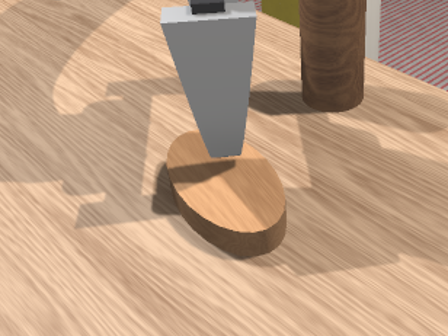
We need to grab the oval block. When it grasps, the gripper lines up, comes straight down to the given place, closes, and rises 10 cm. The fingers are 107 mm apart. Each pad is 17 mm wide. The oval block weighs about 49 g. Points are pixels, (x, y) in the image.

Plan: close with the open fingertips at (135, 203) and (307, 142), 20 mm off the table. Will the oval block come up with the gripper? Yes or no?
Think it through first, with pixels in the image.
Way in: clear.
Between the pads: nothing. They close 2 mm short of it.
Answer: No
